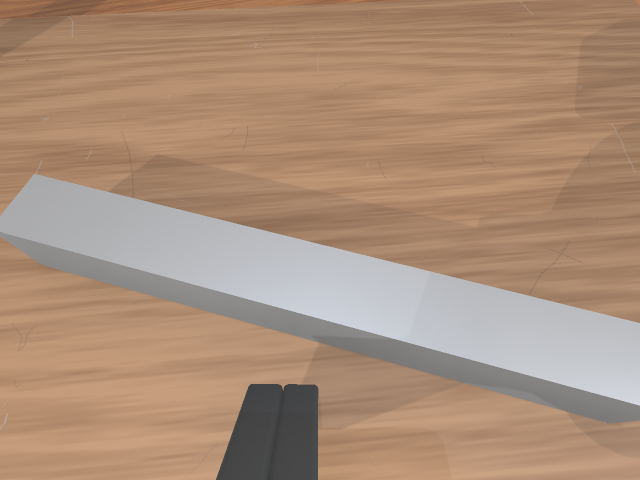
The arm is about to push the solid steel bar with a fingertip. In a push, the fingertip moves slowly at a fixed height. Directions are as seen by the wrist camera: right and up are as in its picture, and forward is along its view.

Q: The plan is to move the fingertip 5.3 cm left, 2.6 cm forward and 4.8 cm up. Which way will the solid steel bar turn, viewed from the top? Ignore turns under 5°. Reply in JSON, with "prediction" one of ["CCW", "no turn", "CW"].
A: {"prediction": "CW"}
